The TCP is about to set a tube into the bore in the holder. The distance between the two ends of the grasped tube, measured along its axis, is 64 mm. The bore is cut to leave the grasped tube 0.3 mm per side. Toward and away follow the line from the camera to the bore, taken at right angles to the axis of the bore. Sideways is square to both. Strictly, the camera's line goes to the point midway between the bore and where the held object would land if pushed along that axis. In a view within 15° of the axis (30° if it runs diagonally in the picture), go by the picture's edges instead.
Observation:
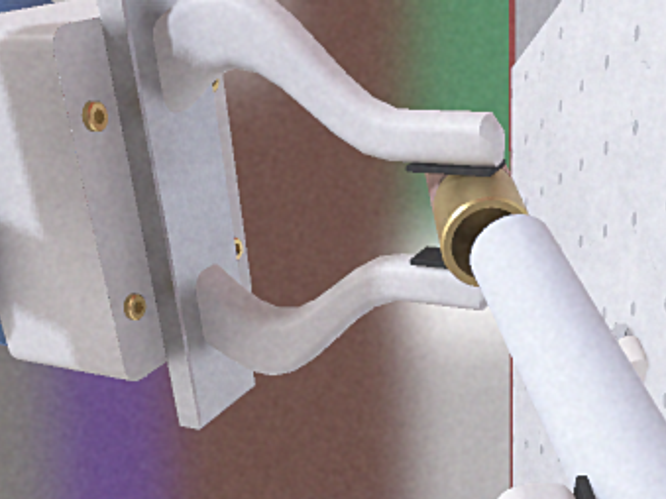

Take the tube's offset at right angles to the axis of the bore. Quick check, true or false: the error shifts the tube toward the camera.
True
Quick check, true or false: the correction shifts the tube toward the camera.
False
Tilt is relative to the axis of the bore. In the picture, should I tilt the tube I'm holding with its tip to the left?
No
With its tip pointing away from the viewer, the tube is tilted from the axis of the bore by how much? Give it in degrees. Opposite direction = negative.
-11
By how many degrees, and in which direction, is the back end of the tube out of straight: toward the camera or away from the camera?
11°, away from the camera
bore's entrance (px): x=488, y=244
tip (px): x=512, y=253
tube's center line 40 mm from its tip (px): x=625, y=465
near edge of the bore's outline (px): x=476, y=210
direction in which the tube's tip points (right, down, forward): [-0.16, -0.68, 0.72]
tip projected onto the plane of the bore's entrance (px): x=490, y=195
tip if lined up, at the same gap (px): x=509, y=308
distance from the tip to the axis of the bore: 0.76 cm
